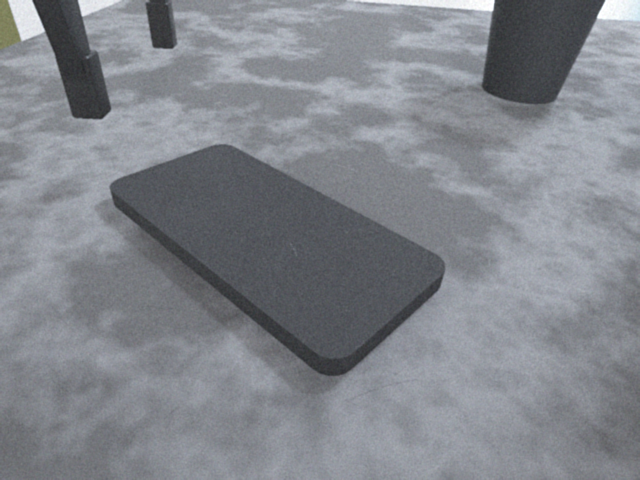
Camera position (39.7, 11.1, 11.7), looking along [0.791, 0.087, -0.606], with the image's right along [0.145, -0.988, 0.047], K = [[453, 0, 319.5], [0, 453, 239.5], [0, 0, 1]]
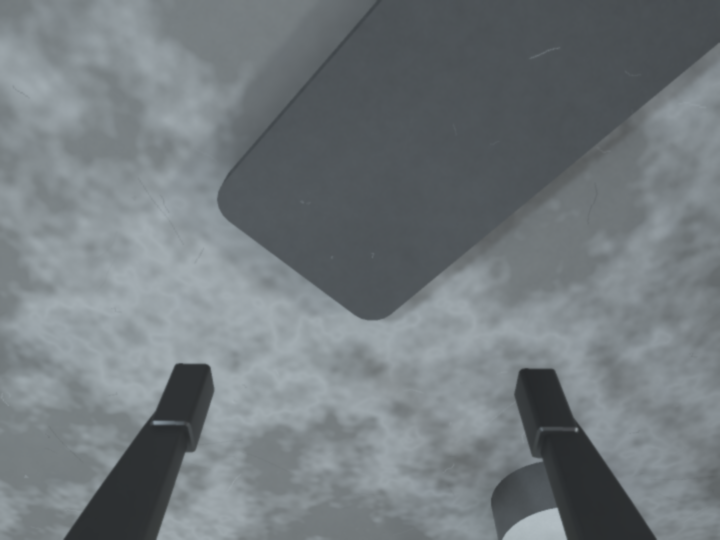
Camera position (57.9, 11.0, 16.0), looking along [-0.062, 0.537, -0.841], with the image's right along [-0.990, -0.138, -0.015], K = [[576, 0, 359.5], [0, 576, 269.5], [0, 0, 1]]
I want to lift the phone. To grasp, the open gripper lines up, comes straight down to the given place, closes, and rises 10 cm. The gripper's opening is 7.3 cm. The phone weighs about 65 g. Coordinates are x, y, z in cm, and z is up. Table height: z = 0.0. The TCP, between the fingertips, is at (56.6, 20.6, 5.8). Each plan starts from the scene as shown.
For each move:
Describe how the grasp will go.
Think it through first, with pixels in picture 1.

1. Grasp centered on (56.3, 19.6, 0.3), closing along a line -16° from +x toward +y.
Open fingertips: (117, 241) and (222, 165)
Their height above the table: 0.3 cm
Way in: a finger hits the phone at (223, 149).
Answer: A finger hits the phone on the way in.

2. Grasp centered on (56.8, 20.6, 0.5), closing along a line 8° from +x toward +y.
Open fingertips: (133, 234) and (180, 152)
Their height above the table: 0.5 cm
Way in: clear.
The fingers overlap it by 0.4 cm from their tips.
They meet a corner or a slope.
That's too steep for friction to hold.
Answer: It slips out as the fingers close.
